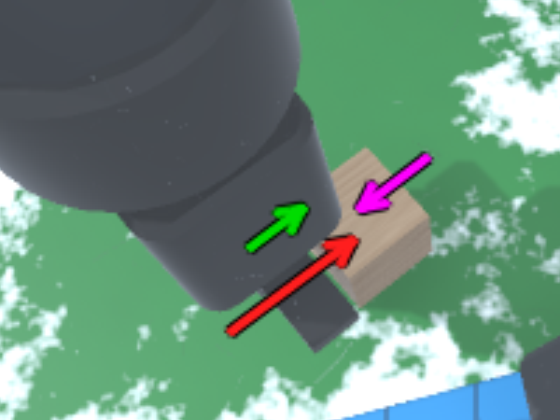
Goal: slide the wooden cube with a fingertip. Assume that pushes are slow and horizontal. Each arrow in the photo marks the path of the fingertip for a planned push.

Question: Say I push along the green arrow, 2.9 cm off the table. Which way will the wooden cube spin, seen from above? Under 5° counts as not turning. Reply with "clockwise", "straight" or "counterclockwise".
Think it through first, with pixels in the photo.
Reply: The push goes from (250, 247) to (302, 208).
In the photo, it goes mostly right.
The center of mass is at (363, 229). Projected to the push's height, it's at (359, 216).
The push's line passes above the center of mass.
Pushing right, above the center of mass, turns it clockwise.
Answer: clockwise
